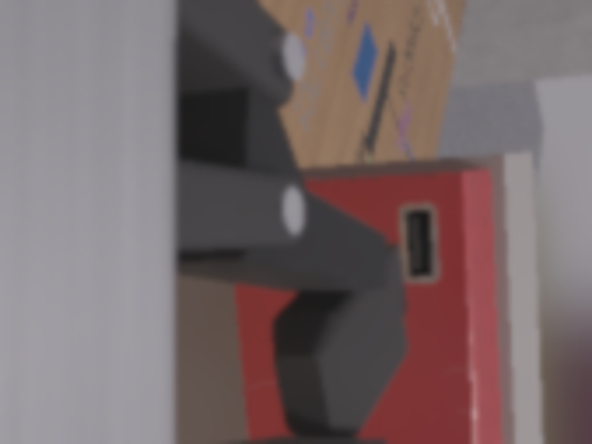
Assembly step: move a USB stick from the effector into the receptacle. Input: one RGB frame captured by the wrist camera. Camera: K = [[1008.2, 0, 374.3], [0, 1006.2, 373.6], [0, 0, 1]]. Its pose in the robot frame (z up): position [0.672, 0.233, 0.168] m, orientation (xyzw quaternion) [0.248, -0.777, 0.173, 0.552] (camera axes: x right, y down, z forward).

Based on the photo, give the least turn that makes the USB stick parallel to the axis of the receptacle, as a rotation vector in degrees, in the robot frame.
[-1, 1, -14]

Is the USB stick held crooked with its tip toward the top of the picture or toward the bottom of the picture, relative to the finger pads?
Up

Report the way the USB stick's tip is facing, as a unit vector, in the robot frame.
[-0.48, -0.87, -0.03]

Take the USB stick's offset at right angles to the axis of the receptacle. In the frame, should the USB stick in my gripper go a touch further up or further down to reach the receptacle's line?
up

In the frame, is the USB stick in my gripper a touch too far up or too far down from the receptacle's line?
down

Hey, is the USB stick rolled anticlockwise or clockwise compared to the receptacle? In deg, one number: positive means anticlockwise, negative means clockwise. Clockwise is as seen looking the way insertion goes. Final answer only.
0

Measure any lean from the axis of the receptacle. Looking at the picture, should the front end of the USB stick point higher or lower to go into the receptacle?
lower

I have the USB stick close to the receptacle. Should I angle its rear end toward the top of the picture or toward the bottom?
Top

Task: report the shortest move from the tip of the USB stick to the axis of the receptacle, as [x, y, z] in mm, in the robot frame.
[2.6, -2.4, -1.5]

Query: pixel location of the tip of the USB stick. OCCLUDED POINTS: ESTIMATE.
(391, 277)

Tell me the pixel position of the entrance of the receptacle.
(419, 243)

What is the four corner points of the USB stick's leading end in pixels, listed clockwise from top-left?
(373, 243), (399, 242), (408, 310), (383, 310)

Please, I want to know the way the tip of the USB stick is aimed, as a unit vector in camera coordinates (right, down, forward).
[0.28, -0.43, 0.86]

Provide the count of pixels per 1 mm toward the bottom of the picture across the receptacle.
5.4

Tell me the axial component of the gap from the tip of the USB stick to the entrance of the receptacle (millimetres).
21.9 mm

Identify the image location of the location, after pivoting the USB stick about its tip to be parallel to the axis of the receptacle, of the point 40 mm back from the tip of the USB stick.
(295, 315)

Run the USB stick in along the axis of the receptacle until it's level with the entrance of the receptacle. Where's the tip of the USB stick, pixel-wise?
(428, 262)
